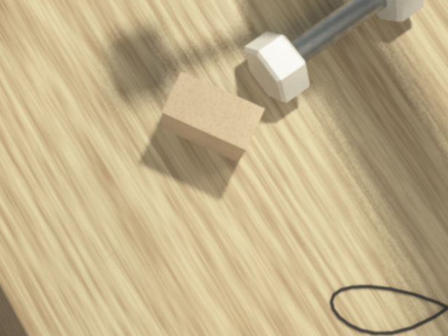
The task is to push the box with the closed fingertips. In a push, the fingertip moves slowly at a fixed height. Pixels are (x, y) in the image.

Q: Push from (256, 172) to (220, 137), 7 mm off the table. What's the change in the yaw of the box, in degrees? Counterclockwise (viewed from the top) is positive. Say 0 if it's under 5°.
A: 0
